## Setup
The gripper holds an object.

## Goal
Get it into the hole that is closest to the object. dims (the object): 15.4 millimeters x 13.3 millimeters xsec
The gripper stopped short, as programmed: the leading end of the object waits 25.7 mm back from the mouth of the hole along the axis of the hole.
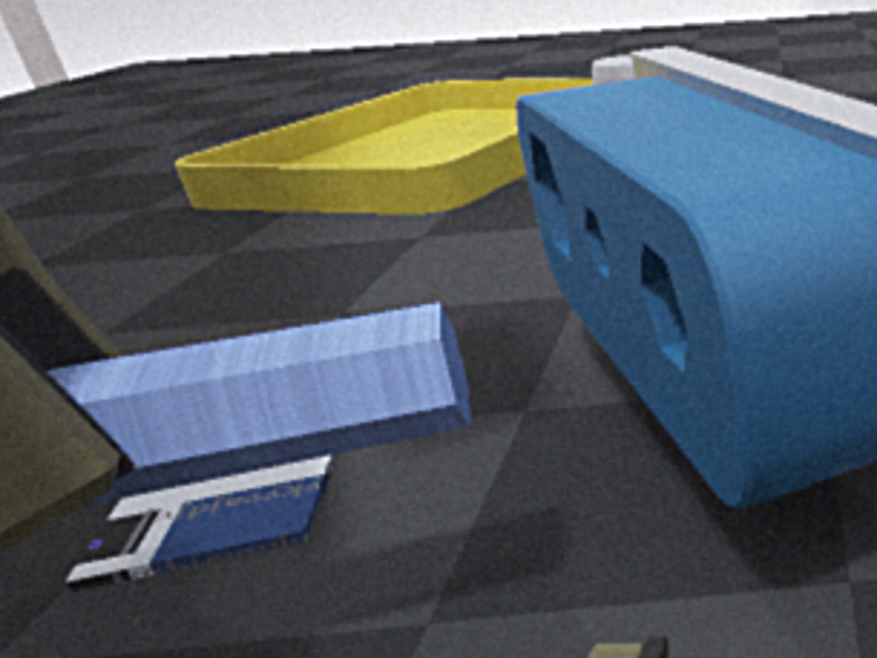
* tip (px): (455, 365)
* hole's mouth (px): (662, 307)
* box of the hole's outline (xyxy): [641, 243, 686, 369]
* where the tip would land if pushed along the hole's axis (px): (657, 313)
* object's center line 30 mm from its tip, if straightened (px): (163, 441)

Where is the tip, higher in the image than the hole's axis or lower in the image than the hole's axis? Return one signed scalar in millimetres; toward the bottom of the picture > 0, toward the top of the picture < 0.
+0.6

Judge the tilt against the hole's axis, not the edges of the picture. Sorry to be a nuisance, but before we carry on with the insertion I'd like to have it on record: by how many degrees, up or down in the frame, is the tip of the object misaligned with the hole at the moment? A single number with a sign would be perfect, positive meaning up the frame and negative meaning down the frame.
-4°

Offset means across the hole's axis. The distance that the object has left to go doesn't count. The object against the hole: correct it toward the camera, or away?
toward the camera

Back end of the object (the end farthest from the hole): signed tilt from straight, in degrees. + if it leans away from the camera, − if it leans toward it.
10°

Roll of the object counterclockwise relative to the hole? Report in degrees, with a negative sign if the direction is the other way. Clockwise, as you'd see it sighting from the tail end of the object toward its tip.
-10

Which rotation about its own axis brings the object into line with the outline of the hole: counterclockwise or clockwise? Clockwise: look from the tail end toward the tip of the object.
counterclockwise
